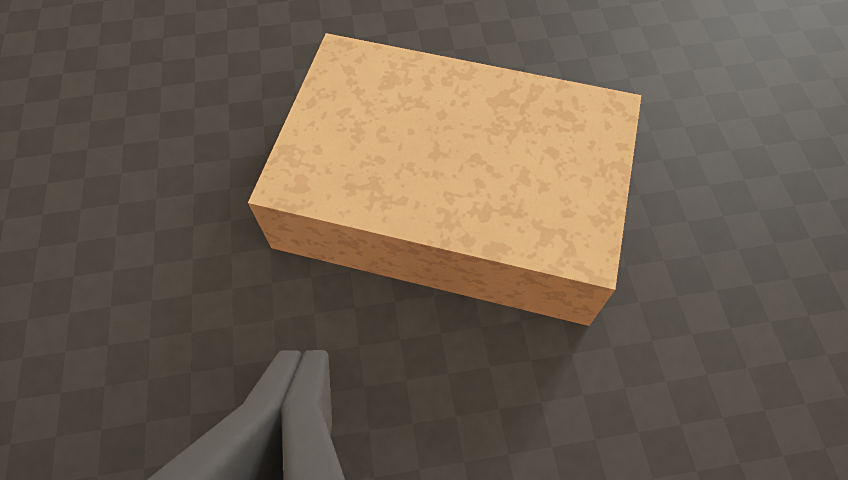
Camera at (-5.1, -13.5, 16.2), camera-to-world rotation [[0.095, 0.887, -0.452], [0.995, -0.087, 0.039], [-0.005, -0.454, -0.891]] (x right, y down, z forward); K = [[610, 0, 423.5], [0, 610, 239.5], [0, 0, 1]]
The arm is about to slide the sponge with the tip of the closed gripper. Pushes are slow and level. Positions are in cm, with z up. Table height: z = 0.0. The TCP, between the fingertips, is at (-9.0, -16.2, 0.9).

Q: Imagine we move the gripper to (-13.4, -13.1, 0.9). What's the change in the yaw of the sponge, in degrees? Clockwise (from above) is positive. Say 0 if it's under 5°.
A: 0
